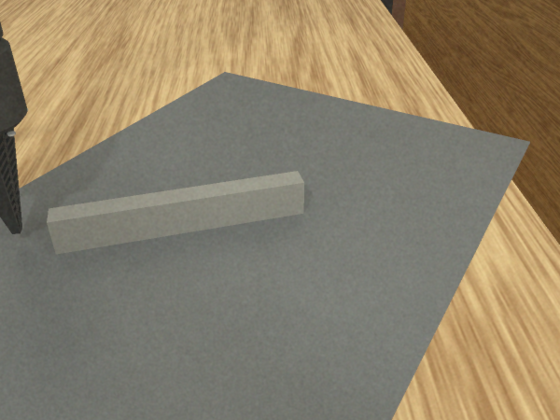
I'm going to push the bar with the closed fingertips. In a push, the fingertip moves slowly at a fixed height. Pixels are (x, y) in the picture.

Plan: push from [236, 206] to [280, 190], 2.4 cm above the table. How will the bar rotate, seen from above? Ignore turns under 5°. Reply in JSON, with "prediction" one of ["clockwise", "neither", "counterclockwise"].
{"prediction": "neither"}
